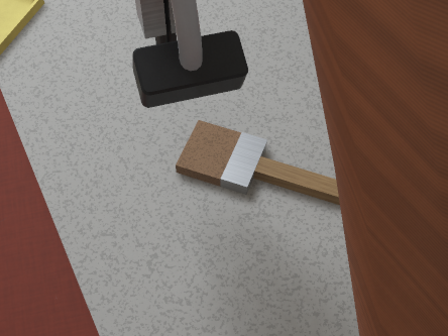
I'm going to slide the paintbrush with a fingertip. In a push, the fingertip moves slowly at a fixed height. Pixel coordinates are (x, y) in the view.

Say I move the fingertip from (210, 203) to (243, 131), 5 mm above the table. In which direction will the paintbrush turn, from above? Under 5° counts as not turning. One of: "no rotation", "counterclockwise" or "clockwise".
clockwise

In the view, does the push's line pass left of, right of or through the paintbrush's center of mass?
Left of it

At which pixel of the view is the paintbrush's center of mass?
(259, 167)

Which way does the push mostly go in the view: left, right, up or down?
up
